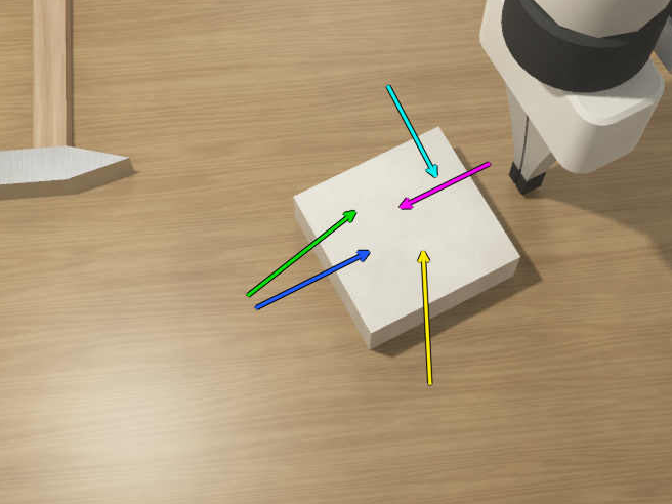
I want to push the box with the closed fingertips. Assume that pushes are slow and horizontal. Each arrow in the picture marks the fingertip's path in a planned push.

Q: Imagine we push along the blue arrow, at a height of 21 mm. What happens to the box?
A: It slides along with almost no turn.
